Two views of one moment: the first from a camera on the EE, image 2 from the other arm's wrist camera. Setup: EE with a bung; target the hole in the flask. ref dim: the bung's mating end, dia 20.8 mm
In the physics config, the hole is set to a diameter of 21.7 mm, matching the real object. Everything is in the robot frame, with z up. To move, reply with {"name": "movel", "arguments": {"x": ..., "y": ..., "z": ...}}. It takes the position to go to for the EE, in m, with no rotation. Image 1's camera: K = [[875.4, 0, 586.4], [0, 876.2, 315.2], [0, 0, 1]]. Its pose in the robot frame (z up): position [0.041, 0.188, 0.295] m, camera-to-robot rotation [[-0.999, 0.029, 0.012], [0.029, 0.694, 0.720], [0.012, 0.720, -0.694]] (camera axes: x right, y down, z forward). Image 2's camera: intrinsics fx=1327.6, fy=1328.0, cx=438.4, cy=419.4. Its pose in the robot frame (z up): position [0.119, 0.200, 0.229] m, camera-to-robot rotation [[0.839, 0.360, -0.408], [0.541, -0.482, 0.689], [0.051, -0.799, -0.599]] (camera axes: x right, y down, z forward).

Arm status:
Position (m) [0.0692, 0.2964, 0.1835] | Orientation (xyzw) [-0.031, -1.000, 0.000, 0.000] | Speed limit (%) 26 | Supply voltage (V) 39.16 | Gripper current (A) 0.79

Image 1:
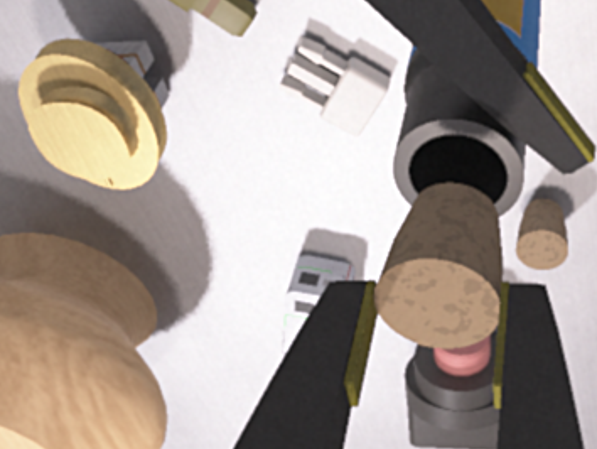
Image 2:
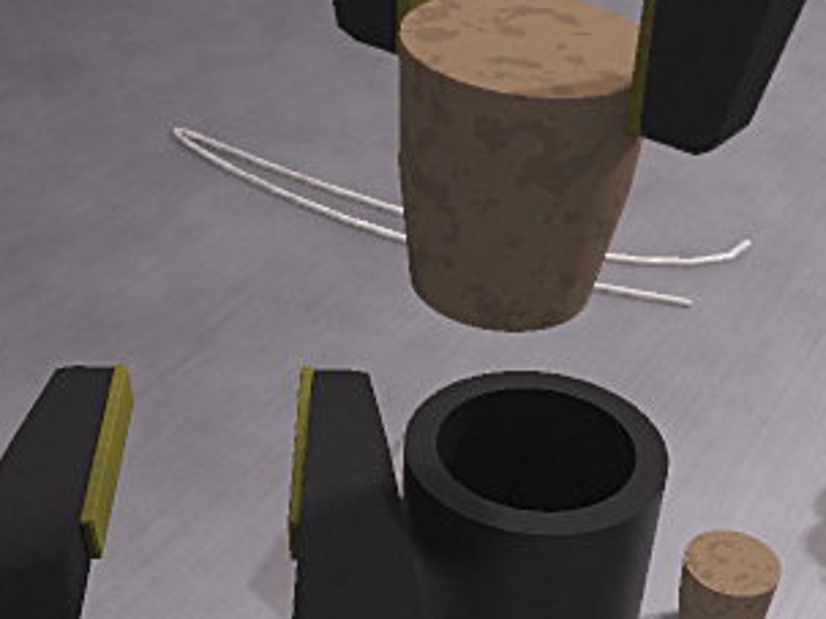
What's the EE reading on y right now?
0.2964 m
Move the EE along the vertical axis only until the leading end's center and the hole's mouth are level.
{"name": "movel", "arguments": {"x": 0.0692, "y": 0.2964, "z": 0.1602}}
